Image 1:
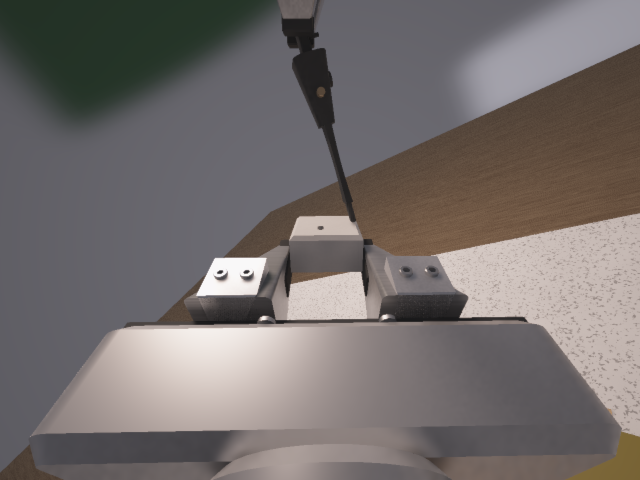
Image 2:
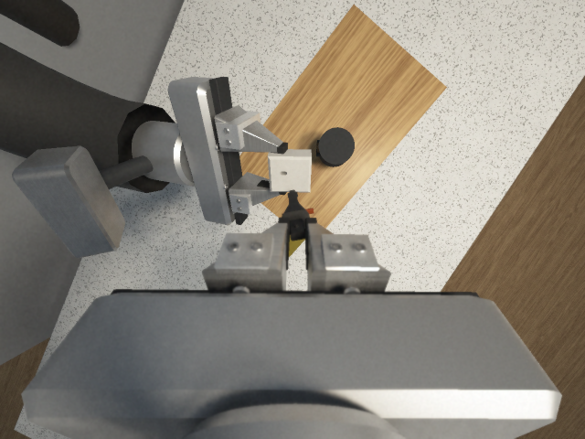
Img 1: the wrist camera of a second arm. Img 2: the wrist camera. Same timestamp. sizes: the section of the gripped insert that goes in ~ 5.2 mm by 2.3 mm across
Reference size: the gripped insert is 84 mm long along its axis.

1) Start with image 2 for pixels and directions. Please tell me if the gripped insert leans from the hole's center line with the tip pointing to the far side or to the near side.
far side

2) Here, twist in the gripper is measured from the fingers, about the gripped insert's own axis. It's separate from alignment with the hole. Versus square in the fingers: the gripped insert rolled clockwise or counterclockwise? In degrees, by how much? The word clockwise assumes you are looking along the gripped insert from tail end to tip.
Hard to tell from this view: somewhere between 17° clockwise and 17° counterclockwise. I'd look again from closer, or from another side.

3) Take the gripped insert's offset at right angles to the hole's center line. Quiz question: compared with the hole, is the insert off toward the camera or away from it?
Away from it

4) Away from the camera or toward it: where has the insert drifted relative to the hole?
Away from it

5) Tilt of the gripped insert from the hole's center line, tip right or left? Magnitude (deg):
2° left

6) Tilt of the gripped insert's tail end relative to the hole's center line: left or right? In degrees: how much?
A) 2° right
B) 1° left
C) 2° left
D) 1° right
A

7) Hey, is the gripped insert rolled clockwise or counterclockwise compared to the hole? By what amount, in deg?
Unclear from this view: probably between 15° clockwise and 20° counterclockwise. I'd look again from closer, or from another side.
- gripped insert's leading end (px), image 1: x=353, y=221
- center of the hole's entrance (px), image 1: x=320, y=227
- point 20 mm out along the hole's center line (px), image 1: x=319, y=181
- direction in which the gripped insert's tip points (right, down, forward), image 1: [0.29, 0.91, 0.30]
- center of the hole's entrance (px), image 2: x=283, y=173
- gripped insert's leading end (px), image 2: x=292, y=191
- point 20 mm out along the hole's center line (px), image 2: x=281, y=186
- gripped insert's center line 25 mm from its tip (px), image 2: x=293, y=200
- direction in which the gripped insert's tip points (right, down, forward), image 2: [-0.07, -0.37, 0.93]
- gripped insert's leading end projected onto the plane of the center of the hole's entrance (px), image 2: x=292, y=190
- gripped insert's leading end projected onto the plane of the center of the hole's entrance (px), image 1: x=353, y=223

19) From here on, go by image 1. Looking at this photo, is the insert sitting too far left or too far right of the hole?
It's sitting too far right.
